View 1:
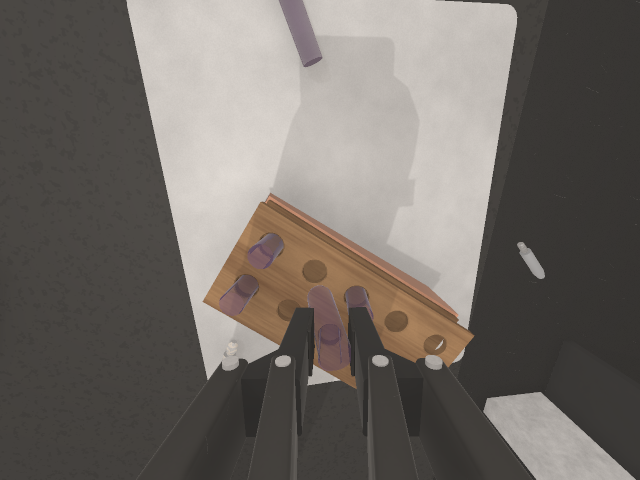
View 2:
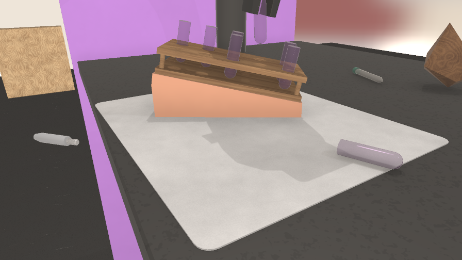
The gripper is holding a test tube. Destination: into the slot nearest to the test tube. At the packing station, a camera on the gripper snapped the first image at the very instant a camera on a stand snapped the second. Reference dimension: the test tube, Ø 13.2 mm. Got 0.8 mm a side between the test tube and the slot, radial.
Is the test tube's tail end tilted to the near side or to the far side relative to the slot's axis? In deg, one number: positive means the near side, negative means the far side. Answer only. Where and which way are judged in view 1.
-8
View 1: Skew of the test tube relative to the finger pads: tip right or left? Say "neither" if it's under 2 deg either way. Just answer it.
left
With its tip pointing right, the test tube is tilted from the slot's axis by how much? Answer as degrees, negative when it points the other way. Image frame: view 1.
-12
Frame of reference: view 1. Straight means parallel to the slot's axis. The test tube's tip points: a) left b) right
a
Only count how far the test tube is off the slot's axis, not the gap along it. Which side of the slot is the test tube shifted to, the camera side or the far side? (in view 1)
The far side, 3.3 mm.
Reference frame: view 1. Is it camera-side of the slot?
No.
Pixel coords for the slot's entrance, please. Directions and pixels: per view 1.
(314, 272)
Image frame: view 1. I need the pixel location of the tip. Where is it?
(318, 291)
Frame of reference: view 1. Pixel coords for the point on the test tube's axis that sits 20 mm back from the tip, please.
(324, 314)
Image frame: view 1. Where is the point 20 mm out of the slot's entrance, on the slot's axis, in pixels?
(312, 283)
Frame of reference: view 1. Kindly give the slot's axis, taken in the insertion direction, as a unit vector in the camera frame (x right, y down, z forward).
[0.01, -0.21, 0.98]
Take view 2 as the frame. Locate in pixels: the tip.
(260, 43)
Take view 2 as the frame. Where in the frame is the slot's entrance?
(260, 64)
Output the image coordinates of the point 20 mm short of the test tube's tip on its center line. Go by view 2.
(260, 23)
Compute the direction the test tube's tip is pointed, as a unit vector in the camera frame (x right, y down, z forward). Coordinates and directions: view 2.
[0.06, 0.94, 0.35]
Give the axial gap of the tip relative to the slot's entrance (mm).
21.8
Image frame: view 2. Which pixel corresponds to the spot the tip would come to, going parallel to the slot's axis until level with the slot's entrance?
(256, 63)
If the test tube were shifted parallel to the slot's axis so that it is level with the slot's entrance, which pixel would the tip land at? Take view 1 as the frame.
(319, 278)
